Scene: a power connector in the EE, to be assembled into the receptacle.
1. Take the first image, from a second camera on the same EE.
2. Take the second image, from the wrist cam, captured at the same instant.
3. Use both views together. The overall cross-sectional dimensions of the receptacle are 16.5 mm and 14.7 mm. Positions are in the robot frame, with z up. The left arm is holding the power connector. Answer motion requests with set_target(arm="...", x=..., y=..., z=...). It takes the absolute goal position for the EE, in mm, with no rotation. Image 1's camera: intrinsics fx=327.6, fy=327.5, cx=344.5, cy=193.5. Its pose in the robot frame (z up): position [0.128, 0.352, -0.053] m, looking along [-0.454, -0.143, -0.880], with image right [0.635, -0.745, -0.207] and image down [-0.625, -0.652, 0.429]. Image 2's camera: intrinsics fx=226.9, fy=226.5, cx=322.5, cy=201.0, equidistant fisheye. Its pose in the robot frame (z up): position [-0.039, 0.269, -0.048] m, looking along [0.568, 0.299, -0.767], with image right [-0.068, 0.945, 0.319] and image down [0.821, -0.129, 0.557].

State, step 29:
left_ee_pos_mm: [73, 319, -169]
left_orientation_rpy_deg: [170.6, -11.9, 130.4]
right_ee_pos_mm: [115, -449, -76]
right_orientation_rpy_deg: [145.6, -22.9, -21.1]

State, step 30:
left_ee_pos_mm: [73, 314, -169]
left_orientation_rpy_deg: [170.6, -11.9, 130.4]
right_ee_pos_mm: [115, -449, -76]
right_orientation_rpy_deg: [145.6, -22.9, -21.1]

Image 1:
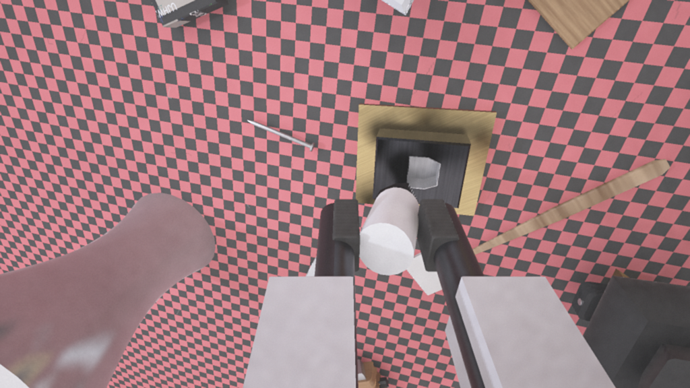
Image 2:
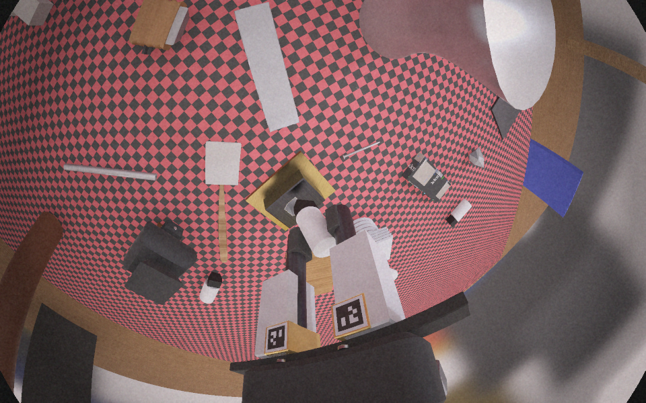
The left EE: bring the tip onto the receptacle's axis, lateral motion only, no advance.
set_target(arm="left", x=85, y=311, z=-169)

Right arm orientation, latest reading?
[145.6, -22.9, -21.1]
